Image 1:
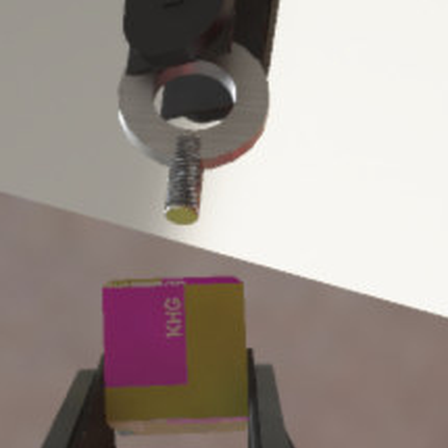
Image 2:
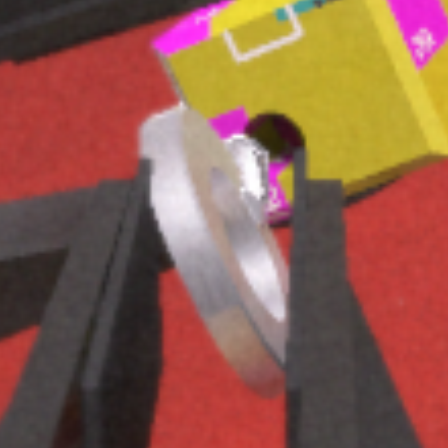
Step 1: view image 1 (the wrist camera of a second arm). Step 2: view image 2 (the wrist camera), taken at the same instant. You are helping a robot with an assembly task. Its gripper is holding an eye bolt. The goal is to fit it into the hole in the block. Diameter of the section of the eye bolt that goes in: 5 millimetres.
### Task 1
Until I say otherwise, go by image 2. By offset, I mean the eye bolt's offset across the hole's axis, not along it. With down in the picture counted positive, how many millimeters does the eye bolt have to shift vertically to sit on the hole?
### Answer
2 mm
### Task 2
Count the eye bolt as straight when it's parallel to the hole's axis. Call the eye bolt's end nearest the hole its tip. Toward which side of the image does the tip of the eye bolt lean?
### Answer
Left
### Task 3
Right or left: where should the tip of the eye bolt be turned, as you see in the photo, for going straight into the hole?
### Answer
right
